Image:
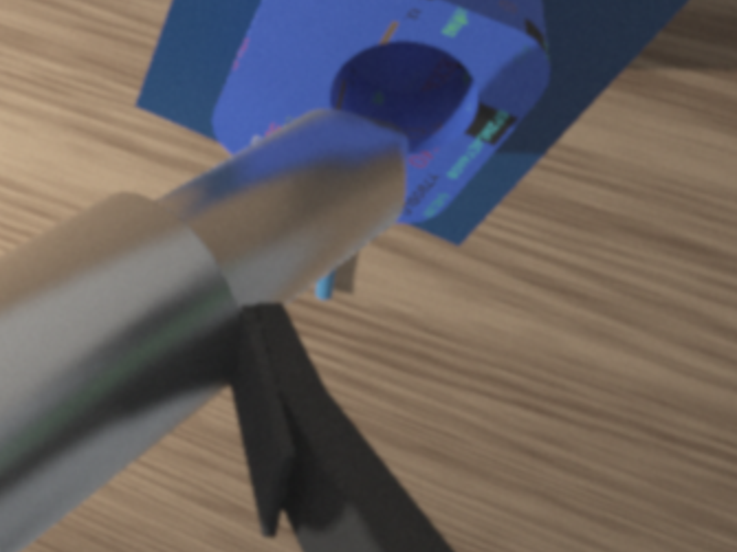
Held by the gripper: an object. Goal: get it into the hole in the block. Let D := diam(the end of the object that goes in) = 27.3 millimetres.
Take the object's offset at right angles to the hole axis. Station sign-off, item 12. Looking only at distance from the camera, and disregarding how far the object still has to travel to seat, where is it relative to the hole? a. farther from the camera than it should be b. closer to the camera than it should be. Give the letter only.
a
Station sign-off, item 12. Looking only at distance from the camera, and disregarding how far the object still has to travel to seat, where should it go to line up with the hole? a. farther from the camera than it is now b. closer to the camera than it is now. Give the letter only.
b
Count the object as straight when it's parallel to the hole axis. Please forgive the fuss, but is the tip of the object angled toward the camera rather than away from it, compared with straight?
No
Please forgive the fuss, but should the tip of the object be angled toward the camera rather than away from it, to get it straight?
Yes
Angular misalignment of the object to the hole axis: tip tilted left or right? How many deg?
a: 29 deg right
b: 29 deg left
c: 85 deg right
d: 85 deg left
a
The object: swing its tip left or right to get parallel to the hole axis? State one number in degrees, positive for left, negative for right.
29
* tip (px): (390, 140)
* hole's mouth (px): (400, 100)
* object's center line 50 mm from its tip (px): (223, 250)
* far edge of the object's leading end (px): (386, 157)
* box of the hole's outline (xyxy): [329, 41, 477, 154]
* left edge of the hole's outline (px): (329, 94)
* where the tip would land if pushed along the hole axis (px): (394, 111)
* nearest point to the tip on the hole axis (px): (397, 130)
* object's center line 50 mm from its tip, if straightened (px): (364, 326)
